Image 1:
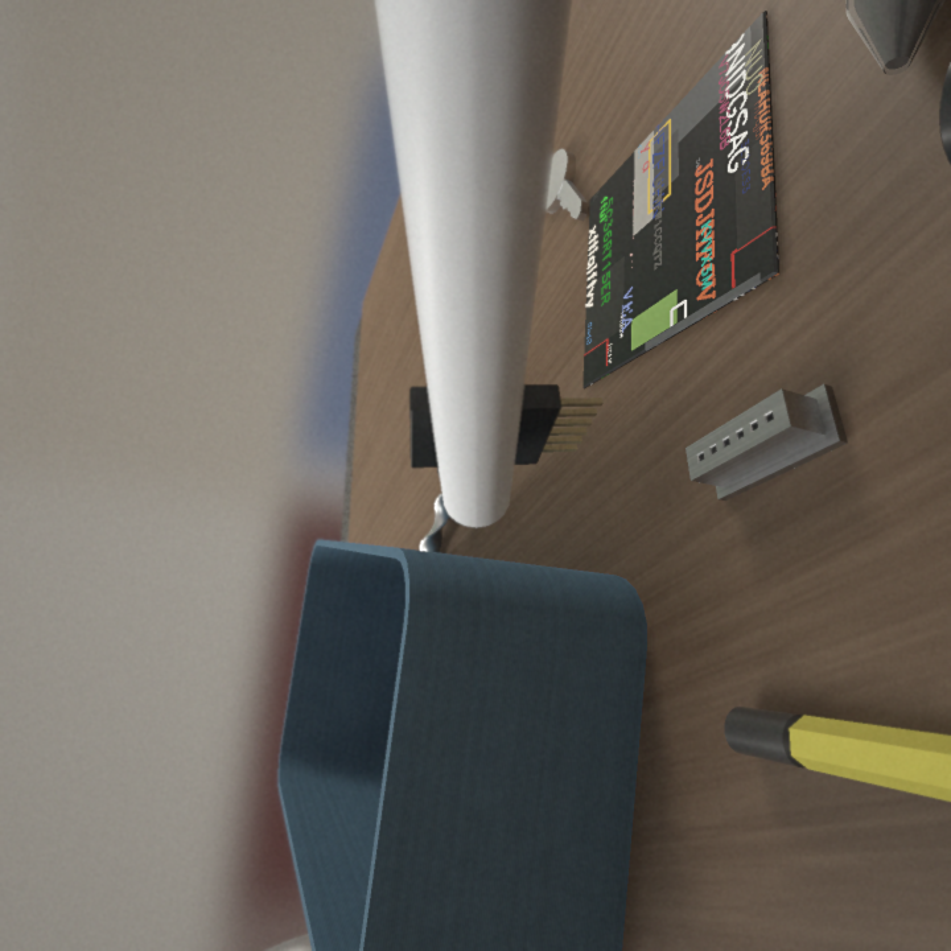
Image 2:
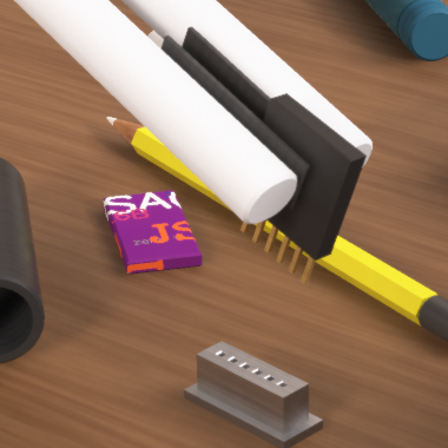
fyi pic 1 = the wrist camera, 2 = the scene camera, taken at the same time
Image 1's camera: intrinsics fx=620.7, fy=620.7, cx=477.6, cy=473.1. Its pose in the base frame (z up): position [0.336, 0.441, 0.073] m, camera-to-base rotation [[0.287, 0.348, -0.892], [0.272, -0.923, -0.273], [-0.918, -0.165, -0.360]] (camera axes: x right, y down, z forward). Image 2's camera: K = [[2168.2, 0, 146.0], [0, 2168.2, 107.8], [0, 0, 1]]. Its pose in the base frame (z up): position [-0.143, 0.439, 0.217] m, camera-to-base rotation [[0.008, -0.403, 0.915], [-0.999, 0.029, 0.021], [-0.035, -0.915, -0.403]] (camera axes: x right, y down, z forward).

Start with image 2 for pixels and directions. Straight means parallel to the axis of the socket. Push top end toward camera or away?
away
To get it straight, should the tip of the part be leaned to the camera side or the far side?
Lean it 9° to the camera side.
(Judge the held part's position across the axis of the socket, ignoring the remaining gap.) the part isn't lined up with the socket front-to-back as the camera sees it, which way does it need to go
back, away from the camera
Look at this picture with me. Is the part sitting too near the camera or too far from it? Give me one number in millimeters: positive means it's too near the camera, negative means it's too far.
+4 mm
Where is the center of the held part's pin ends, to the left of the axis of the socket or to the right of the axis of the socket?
Right
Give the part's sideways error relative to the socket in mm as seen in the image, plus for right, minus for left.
+5 mm
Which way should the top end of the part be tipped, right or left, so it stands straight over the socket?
It should be tipped left.
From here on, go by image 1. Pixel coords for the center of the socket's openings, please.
(732, 438)
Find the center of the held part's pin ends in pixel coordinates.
(588, 426)
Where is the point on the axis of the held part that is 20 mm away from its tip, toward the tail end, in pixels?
(478, 429)
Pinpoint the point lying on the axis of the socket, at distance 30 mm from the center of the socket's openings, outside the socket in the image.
(598, 406)
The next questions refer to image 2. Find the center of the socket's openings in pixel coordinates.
(251, 368)
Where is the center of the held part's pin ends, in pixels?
(273, 256)
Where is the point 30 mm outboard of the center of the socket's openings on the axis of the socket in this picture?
(249, 238)
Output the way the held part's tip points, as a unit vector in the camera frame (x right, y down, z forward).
[-0.23, 0.81, 0.54]
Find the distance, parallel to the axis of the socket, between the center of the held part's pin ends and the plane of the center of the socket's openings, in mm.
28 mm
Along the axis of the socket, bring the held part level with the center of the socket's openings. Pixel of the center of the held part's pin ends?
(275, 378)
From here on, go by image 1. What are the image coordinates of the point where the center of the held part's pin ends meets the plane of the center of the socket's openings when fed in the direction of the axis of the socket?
(709, 453)
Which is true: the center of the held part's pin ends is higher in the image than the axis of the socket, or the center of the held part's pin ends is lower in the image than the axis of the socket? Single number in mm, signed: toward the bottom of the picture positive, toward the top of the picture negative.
4
